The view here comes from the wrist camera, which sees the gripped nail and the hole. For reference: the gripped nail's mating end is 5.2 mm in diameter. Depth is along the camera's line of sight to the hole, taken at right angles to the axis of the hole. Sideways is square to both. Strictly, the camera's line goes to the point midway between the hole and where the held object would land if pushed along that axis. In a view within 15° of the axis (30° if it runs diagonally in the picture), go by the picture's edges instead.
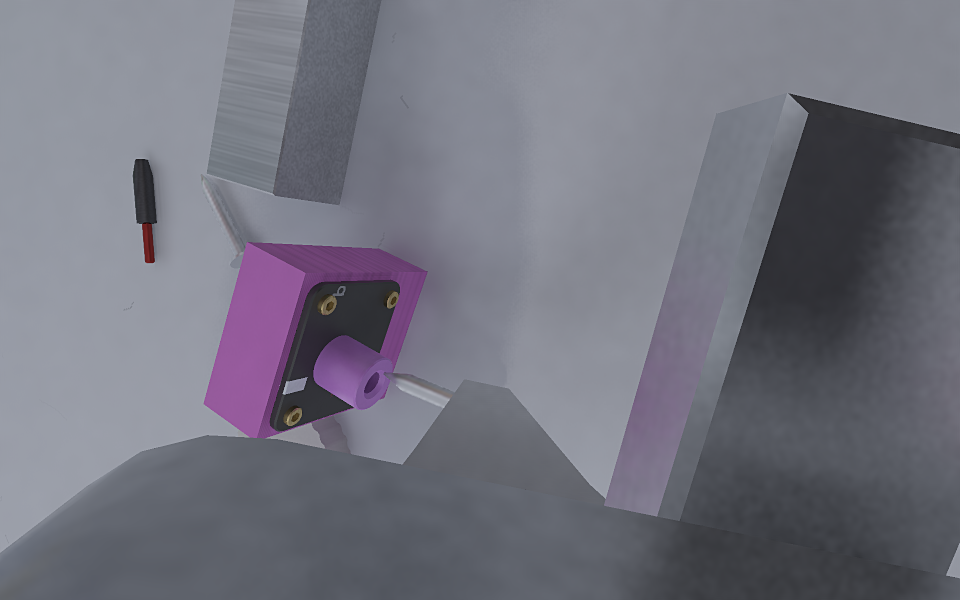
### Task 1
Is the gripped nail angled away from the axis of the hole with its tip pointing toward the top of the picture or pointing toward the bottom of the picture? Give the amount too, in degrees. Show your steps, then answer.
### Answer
Tip at (384, 373)
20 mm back along its center line: (443, 398)
If it were straight, that would be at (441, 406)
The difference has a component of 8.3 px toward the top of the picture
At about 3.77 px/mm, that's 8.3 / 3.77 = 2.2 mm
Its tail end leans asin(2.2 / 20) = 6° that way, so its tip points toward the bottom of the picture
Answer: Down, 6 degrees
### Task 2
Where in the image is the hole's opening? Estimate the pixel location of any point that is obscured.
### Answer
(374, 384)
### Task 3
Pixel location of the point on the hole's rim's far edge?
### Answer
(379, 387)
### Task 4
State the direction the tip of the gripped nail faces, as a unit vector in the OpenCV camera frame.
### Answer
[-0.86, -0.28, 0.42]
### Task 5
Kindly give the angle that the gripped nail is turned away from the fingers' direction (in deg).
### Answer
62 degrees
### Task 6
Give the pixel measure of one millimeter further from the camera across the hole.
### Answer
1.6
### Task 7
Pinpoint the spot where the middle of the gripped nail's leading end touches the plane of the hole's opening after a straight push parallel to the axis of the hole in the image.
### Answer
(380, 371)
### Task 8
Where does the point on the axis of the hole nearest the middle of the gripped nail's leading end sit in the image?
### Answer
(378, 386)
